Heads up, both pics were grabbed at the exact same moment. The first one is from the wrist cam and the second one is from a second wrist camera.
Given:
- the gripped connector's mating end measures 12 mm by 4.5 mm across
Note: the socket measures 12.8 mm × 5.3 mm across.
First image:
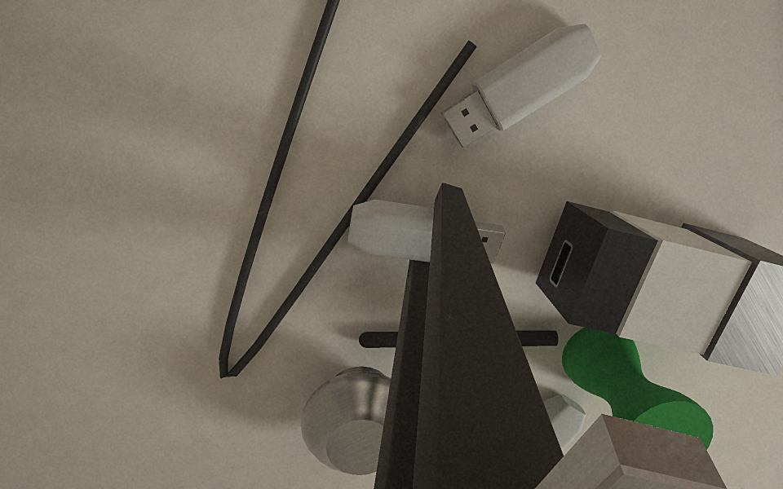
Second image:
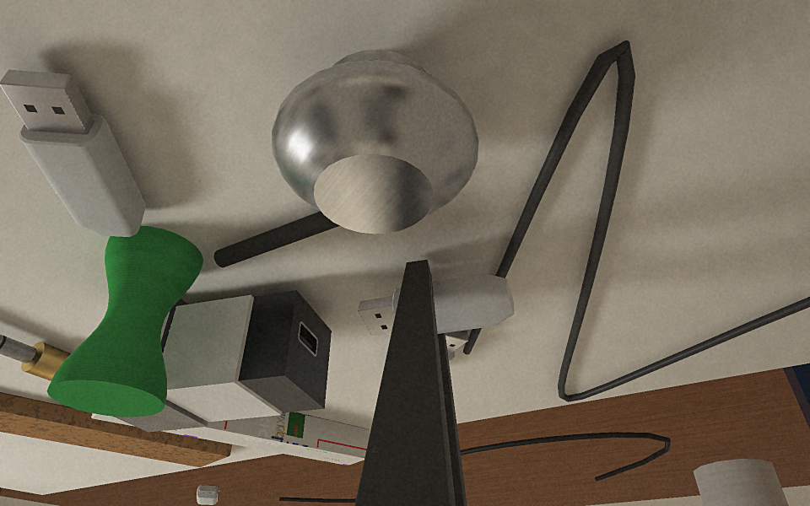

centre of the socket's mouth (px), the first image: [560, 263]
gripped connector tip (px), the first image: [498, 244]
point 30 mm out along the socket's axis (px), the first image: [469, 242]
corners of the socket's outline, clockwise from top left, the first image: [565, 241], [571, 247], [556, 285], [550, 278]
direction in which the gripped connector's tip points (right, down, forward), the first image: [0.98, 0.14, 0.14]
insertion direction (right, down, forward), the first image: [0.97, 0.22, 0.14]
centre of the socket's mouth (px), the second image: [308, 339]
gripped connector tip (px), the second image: [365, 318]
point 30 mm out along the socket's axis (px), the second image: [397, 327]
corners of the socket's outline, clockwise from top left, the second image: [300, 323], [317, 340], [315, 354], [298, 338]
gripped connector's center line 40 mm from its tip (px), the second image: [489, 299]
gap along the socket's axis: 19.3 mm
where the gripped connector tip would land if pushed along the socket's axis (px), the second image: [309, 326]
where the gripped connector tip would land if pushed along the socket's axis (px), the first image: [555, 258]
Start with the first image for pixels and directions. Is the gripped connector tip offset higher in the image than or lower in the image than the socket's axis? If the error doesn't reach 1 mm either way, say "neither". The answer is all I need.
higher
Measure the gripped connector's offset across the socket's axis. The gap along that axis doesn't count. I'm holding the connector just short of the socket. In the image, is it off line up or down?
up
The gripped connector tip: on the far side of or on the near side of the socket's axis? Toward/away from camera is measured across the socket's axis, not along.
far side
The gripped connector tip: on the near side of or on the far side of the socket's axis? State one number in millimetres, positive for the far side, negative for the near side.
4.4
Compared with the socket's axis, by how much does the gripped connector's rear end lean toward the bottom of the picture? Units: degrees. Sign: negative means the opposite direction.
5
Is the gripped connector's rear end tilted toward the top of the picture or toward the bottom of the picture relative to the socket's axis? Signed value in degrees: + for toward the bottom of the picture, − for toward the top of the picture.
5
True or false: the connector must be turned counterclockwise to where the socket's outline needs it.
True
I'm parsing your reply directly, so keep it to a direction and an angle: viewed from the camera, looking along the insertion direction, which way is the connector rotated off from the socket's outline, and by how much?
clockwise 16°
